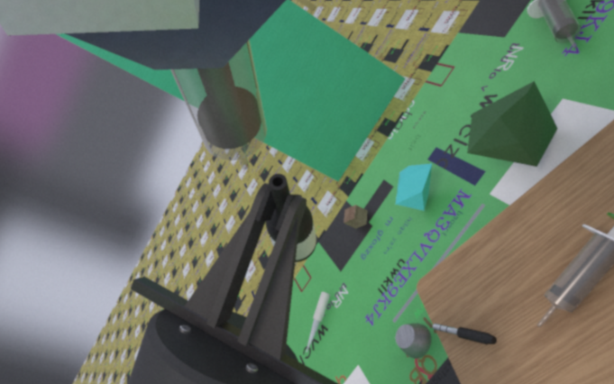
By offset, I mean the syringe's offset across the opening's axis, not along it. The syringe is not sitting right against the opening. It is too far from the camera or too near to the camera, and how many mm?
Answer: Too far from the camera, by 2.9 mm.
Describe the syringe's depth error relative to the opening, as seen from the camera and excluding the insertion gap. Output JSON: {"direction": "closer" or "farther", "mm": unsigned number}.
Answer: {"direction": "farther", "mm": 2.9}
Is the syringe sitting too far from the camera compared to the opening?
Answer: Yes
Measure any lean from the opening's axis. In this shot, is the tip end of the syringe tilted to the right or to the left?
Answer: It's tilted to the left.
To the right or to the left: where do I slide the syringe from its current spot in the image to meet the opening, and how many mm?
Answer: To the right, 9.7 mm
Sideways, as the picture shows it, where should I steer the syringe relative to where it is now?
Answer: Further right
